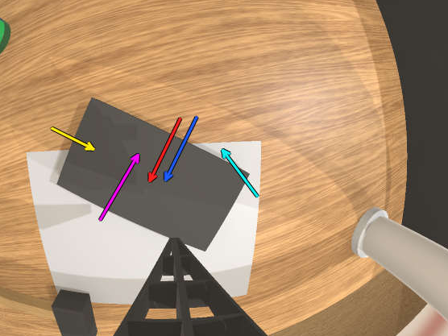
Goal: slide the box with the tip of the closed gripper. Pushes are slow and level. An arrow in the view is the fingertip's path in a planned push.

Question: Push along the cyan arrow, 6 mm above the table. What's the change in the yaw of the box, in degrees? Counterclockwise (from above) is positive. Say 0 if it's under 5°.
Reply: 18
